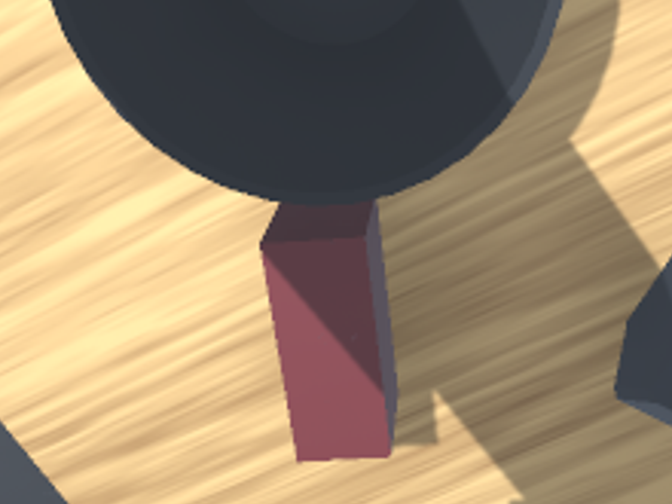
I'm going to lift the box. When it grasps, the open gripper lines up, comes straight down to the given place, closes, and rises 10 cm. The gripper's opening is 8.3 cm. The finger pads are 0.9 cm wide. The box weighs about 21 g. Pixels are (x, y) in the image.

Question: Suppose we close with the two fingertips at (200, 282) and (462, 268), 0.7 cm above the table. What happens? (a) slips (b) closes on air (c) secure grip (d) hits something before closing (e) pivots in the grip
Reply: c
